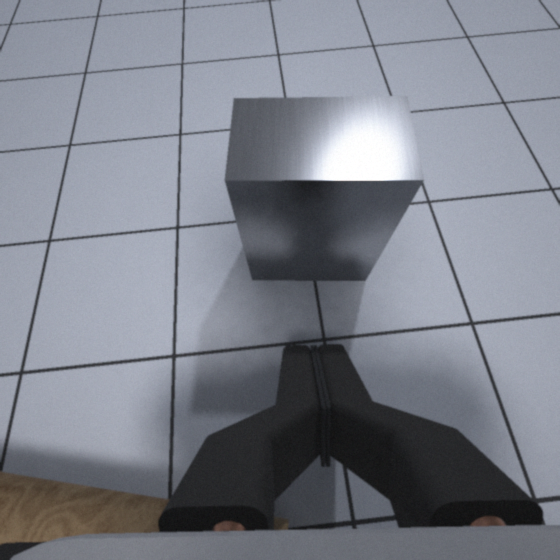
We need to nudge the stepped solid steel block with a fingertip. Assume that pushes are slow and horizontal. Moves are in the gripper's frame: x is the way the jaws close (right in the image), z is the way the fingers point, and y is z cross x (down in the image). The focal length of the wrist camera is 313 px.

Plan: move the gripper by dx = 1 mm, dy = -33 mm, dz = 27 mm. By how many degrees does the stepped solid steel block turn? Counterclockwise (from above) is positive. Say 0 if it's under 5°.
0

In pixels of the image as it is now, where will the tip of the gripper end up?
(309, 252)
